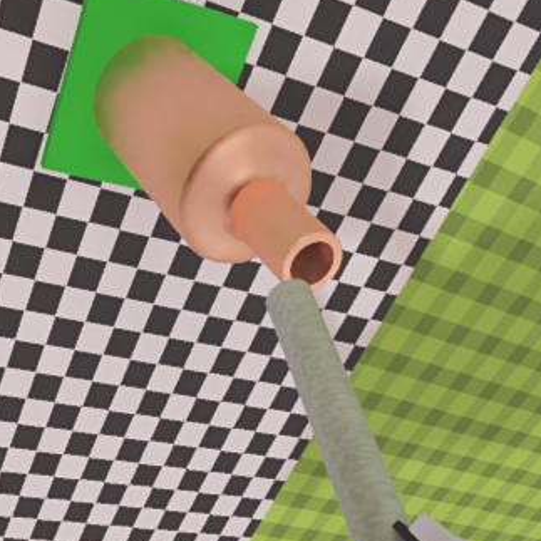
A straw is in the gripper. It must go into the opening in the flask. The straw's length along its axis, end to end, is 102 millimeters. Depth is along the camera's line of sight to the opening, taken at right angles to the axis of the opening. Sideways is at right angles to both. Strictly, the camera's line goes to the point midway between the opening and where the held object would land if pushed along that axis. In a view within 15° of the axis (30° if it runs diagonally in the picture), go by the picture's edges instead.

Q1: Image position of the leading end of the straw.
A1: [288, 297]
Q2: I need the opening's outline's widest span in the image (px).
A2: 52
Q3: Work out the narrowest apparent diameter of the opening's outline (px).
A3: 36
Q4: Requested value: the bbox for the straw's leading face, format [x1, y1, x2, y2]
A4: [265, 278, 311, 315]
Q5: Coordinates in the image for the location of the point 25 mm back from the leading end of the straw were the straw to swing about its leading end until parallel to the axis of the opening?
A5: [342, 357]
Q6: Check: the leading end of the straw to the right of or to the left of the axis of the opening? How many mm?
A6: 8.4 mm left
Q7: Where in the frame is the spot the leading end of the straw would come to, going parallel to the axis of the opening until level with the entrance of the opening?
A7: [263, 269]
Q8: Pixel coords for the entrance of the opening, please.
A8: [312, 264]
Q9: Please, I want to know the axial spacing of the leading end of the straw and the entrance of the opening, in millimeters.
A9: 13.4
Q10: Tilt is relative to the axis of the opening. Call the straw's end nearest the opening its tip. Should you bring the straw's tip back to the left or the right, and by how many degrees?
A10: The left, 13.3°
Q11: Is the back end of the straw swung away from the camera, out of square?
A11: Yes
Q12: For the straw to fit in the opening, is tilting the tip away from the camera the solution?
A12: Yes
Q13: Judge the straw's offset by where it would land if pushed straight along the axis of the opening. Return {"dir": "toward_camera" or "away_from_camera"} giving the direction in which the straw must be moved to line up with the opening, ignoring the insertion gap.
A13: {"dir": "away_from_camera"}
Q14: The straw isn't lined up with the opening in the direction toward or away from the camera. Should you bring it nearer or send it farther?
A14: Farther
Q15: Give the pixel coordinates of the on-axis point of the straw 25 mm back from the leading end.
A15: [320, 377]
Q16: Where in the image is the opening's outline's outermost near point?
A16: [299, 250]
